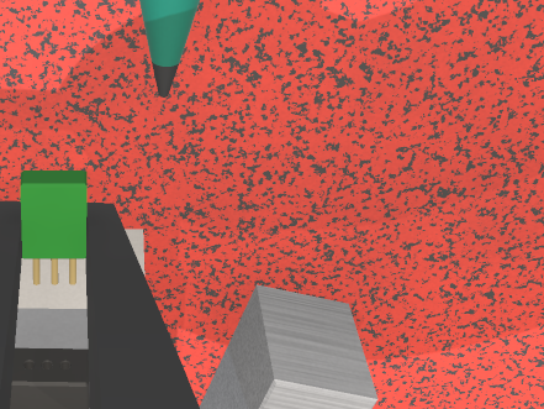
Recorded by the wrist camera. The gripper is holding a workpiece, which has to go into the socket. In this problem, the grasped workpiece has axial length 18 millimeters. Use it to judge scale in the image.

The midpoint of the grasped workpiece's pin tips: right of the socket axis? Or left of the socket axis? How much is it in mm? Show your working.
Tip at [54, 282], socket at [47, 364]
Gap along the axis ≈ 9.2 mm
Pushed straight in, it lands at [56, 329]
Its miss has a component of 11.2 px right
Scale that way ≈ 6.99 px/mm
Offset = 11.2 / 6.99 = 1.6 mm
Answer: right, 1.6 mm
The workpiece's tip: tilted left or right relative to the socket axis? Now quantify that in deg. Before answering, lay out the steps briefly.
Tip at [54, 282]
10 mm back along its center line: [54, 226]
If it were straight, that would be at [52, 227]
The difference has a component of 1.9 px right
At about 7.42 px/mm, that's 1.9 / 7.42 = 0.3 mm
Its back end leans asin(0.3 / 10) = 2° that way, so its tip points left
Answer: left, 2°
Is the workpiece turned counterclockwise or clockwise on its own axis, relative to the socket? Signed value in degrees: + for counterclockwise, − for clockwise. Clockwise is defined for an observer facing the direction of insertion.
3
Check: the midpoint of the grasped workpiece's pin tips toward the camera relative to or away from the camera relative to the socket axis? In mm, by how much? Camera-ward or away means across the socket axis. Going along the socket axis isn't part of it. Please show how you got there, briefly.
Tip at [54, 282], socket at [47, 364]
Gap along the axis ≈ 9.2 mm
Pushed straight in, it lands at [56, 329]
Its miss has a component of 34.6 px away from the camera
Scale that way ≈ 5.25 px/mm
Offset = 34.6 / 5.25 = 6.6 mm
Answer: away, 6.6 mm
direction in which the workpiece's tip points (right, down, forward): [-0.02, 0.86, 0.51]
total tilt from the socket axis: 2°
